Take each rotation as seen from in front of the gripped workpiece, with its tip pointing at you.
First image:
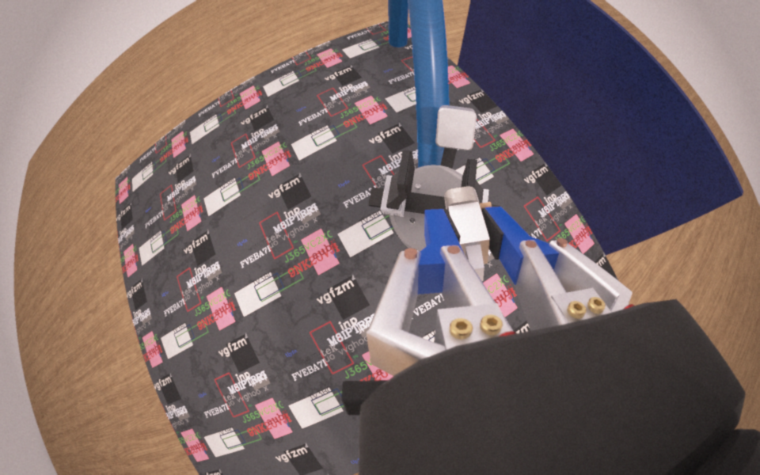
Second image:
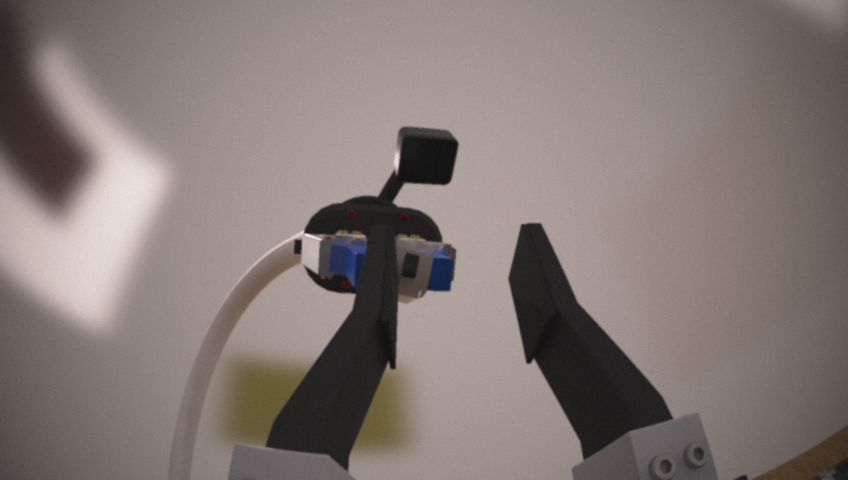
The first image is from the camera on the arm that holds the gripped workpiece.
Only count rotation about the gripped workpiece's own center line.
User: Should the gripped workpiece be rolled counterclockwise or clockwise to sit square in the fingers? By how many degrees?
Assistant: Counterclockwise, 12 deg
